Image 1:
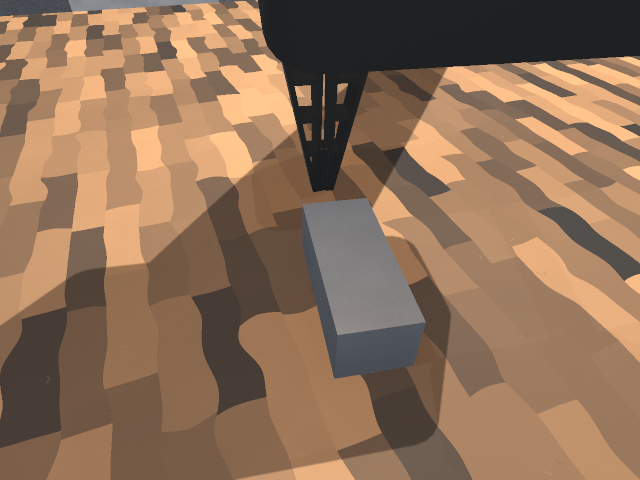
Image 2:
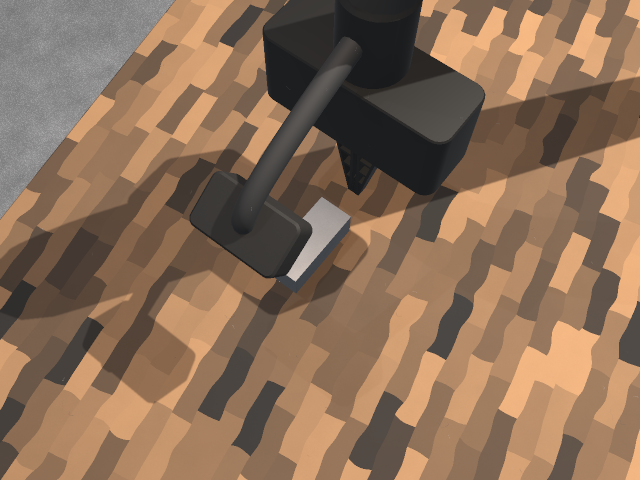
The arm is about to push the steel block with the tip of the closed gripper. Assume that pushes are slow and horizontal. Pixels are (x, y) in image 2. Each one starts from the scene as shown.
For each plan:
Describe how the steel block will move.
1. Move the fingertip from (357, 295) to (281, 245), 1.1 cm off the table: It slides, and turns clockwise by about 50° (seen from above).
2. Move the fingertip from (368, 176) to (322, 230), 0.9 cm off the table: It slides along with almost no turn.
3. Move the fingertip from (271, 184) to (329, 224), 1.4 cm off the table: It slides, and turns clockwise by about 30° (seen from above).
